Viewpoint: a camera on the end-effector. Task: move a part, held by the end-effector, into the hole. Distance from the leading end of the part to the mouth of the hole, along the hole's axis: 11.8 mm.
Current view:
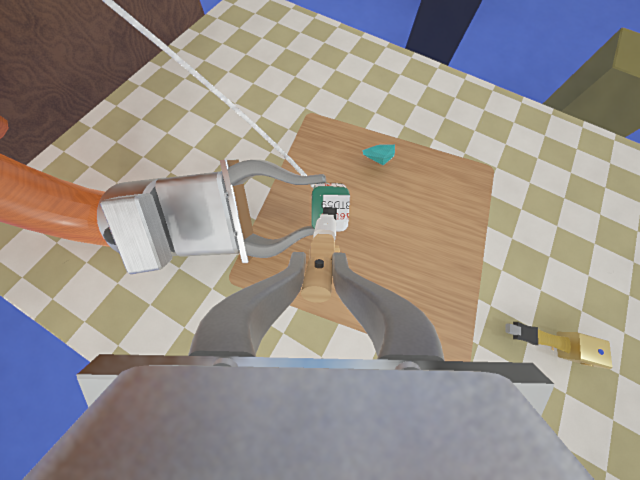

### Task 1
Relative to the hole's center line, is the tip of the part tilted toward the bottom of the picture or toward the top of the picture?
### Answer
up

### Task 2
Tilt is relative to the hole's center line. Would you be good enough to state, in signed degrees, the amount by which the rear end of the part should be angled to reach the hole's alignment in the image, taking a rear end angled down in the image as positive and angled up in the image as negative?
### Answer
-7°

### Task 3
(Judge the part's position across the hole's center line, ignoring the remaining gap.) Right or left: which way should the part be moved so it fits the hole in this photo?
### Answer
right

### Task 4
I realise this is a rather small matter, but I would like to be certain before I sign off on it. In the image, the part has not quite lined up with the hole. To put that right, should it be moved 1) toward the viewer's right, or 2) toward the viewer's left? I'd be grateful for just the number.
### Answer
1

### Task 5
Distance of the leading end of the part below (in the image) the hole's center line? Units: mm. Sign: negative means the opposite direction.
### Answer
2.1

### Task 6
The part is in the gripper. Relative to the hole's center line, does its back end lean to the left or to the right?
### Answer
left

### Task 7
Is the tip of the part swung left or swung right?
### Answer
It's swung right.

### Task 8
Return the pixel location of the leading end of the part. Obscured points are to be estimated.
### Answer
(326, 220)

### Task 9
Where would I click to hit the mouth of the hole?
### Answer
(329, 213)

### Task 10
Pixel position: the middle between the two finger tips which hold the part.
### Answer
(318, 259)

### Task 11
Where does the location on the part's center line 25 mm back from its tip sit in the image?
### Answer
(324, 234)

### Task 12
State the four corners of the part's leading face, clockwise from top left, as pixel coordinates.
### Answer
(320, 214), (333, 215), (332, 226), (320, 225)

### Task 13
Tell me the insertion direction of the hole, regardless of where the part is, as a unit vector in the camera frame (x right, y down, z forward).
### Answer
[0.00, -0.33, 0.95]

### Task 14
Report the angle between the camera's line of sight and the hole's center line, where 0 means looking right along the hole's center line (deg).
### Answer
13

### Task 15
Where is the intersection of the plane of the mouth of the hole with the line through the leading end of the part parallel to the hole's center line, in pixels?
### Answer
(326, 216)
